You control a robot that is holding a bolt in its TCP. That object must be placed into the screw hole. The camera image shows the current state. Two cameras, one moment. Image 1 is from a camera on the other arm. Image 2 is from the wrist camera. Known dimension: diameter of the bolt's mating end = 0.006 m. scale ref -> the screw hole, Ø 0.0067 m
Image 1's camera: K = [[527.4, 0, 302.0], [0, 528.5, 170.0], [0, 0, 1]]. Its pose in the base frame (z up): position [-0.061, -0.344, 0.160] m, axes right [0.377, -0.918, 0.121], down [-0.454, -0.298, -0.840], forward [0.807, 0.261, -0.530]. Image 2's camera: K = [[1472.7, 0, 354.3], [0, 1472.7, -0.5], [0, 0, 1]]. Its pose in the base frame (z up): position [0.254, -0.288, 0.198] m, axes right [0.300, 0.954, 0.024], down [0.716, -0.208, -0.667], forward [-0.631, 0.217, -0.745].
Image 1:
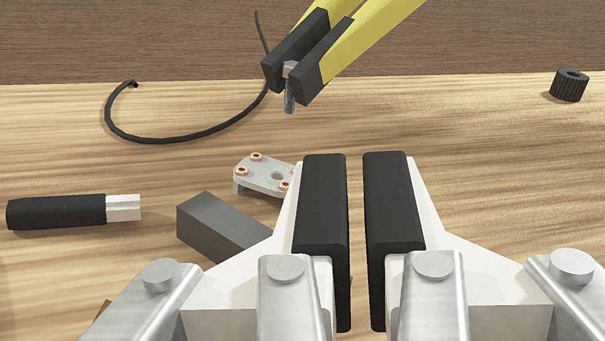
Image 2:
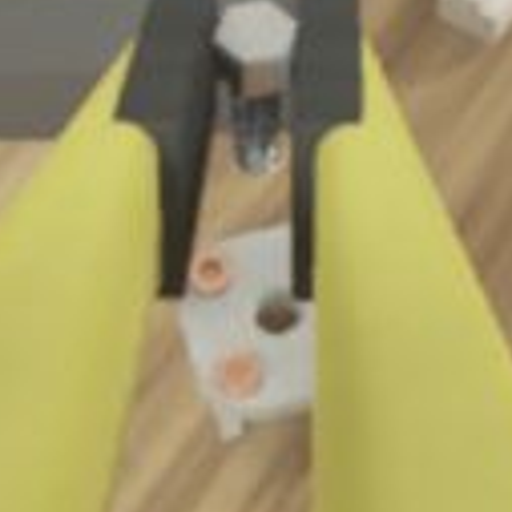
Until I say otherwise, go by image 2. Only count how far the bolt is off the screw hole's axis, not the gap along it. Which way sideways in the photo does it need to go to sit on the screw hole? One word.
right
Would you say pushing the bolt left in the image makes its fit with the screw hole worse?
Yes
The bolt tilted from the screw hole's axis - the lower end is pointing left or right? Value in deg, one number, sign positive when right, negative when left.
-2
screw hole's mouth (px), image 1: [277, 175]
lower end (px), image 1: [288, 112]
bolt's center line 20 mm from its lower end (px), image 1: [292, 72]
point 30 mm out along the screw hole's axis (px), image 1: [283, 123]
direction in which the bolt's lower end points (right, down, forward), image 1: [-0.10, 0.85, 0.52]
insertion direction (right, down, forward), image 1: [-0.12, 0.84, 0.53]
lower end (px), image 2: [255, 157]
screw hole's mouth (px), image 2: [276, 310]
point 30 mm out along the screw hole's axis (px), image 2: [273, 189]
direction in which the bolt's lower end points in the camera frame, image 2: [-0.05, 0.67, 0.74]
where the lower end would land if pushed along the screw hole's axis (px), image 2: [262, 310]
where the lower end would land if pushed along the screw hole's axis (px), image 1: [280, 177]
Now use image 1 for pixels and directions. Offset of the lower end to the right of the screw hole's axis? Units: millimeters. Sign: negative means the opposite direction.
1.6
